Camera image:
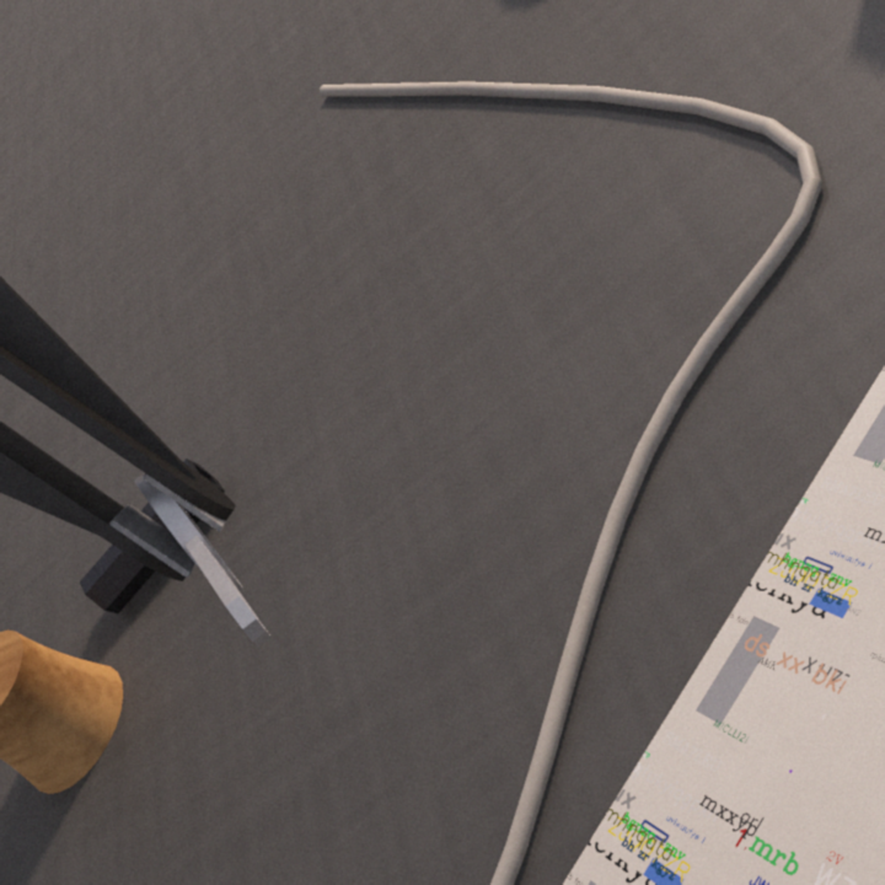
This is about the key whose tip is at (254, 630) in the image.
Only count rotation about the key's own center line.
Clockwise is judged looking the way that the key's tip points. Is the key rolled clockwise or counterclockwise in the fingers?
counterclockwise
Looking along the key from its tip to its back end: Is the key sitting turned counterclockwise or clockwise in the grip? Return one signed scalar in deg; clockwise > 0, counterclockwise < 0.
19
